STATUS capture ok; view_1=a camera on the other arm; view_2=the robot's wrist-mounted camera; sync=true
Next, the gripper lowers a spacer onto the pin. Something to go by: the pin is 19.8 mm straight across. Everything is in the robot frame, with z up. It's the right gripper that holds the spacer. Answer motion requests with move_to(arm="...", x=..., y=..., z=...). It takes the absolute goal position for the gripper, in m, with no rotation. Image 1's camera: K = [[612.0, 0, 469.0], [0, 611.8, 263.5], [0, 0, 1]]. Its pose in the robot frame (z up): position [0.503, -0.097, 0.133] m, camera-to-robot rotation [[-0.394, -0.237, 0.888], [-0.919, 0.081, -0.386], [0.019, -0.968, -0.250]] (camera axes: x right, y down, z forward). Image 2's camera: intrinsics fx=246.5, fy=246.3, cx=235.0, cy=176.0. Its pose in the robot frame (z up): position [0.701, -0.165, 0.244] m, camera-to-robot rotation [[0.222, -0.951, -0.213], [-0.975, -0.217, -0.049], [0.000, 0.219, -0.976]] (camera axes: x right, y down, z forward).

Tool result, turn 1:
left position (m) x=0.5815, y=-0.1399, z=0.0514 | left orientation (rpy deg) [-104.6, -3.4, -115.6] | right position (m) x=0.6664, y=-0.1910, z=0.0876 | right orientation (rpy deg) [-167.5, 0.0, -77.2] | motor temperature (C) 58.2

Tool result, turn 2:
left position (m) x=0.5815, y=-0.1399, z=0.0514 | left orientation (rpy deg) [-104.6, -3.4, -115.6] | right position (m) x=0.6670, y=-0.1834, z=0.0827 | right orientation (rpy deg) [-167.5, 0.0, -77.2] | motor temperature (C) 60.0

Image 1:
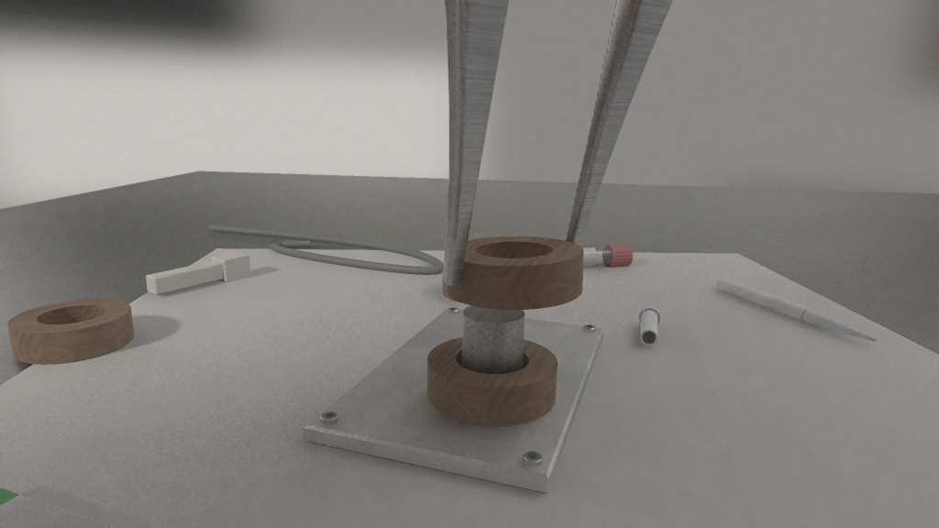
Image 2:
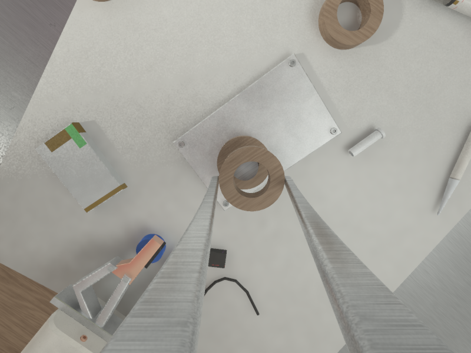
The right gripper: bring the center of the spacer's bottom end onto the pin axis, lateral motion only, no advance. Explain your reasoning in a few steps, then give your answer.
Now at x=0.6670, y=-0.1834, z=0.0827
Move by x=0.0037, y=0.0050, z=0.0000
x: 0.6670 + 0.0037 = 0.6707
y: -0.1834 + 0.0050 = -0.1784
z: 0.0827 + 0.0000 = 0.0827
Final answer: move_to(arm="right", x=0.6707, y=-0.1784, z=0.0827)
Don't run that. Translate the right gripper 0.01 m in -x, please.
move_to(arm="right", x=0.6570, y=-0.1834, z=0.0827)
